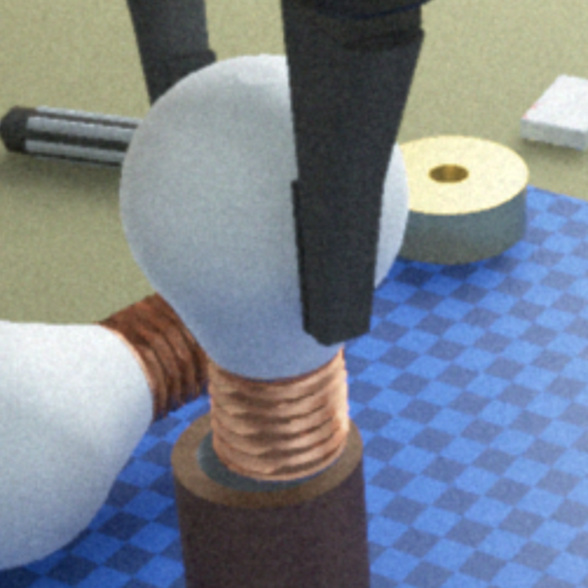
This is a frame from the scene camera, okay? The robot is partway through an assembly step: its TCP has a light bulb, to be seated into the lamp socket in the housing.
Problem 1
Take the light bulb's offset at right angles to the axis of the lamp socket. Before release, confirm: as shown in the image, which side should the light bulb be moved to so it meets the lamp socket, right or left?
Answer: Left

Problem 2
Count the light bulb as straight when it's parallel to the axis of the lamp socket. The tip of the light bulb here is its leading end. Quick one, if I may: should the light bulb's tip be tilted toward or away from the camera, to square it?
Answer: Toward

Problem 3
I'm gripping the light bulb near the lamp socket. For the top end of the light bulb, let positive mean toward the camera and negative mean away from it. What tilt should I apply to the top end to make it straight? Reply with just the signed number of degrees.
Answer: -3

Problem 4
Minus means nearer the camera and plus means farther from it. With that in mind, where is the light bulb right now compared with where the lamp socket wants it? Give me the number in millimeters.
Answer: -7 mm
